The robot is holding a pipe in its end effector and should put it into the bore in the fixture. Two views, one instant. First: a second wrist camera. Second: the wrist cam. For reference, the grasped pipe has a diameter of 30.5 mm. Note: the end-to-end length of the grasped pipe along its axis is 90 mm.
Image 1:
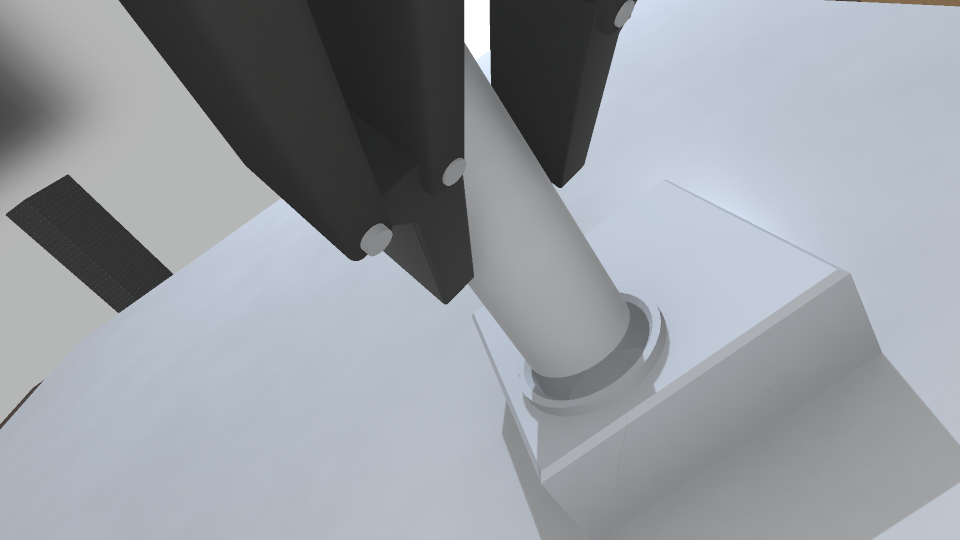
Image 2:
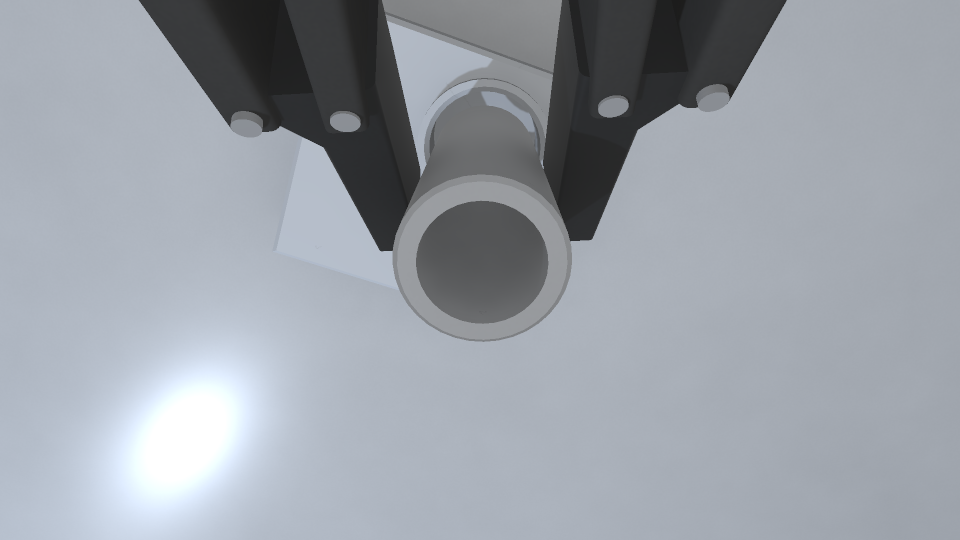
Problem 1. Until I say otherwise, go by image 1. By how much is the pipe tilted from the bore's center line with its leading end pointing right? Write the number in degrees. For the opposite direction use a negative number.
-1

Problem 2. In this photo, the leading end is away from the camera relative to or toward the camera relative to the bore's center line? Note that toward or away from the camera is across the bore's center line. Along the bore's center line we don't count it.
away

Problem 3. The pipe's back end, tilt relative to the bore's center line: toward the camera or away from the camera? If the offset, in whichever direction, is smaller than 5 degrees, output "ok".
ok

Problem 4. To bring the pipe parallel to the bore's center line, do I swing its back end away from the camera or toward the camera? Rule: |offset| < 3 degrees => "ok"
ok
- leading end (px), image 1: [576, 333]
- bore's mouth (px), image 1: [585, 342]
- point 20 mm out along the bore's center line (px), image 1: [547, 290]
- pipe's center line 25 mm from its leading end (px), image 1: [529, 264]
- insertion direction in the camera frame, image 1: [0.54, 0.73, 0.41]
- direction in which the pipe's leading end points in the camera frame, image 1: [0.54, 0.74, 0.41]
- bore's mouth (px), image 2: [484, 149]
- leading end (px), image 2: [484, 156]
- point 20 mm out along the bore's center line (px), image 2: [485, 163]
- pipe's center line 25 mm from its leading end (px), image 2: [484, 174]
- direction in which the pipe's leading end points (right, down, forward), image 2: [0.01, -0.37, 0.93]
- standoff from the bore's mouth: 3.2 mm
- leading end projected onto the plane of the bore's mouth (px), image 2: [484, 153]
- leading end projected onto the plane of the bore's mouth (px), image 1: [582, 341]
